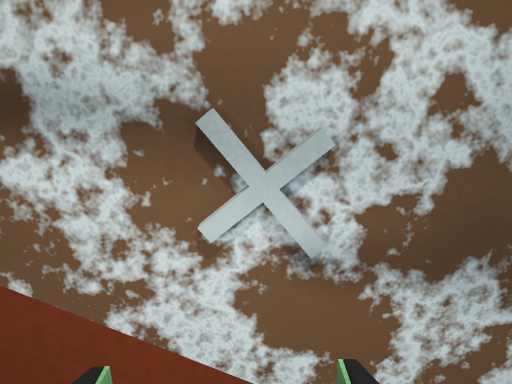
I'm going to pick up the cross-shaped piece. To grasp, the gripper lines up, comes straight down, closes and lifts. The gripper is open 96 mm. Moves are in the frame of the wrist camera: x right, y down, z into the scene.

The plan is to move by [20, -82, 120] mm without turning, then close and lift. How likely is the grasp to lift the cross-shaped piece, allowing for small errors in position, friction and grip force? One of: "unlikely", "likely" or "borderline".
borderline
